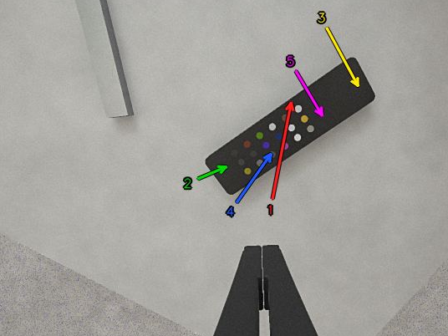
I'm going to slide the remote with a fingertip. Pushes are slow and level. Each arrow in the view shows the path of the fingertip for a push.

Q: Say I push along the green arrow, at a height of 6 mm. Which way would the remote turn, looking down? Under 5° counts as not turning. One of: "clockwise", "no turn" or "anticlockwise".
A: no turn
